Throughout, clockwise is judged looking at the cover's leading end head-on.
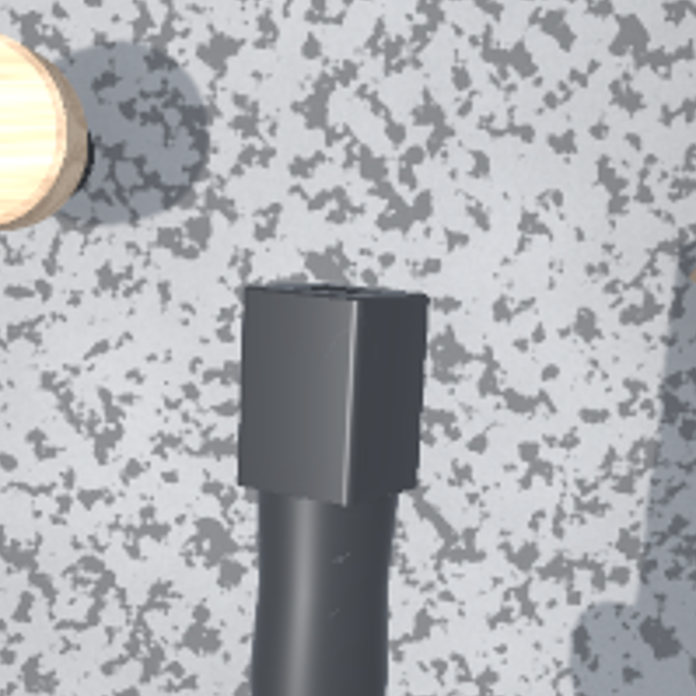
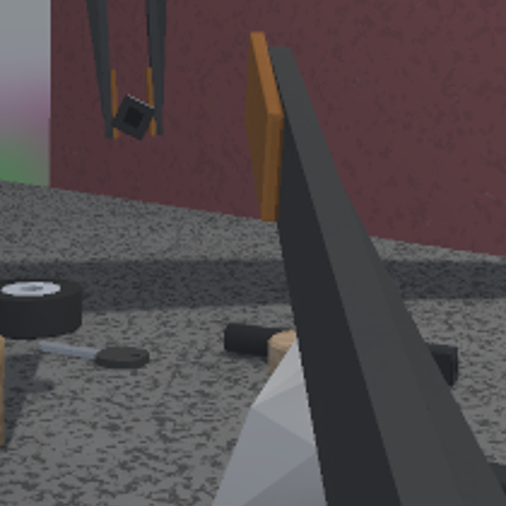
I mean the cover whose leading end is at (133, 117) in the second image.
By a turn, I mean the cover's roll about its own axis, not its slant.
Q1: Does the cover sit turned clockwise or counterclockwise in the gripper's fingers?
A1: Clockwise
